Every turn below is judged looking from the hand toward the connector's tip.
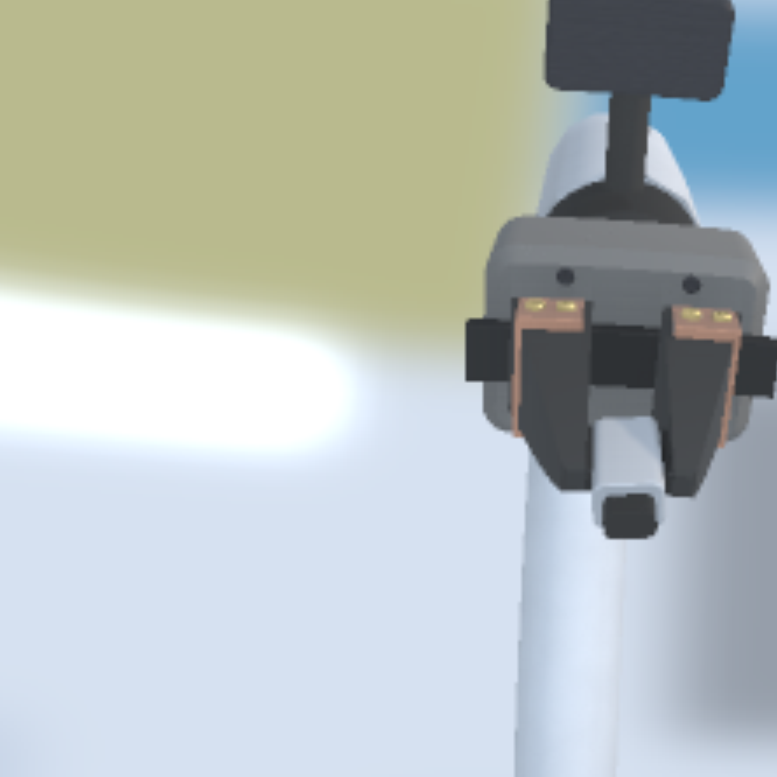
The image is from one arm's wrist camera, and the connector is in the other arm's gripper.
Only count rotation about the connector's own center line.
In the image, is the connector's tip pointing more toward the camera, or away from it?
toward
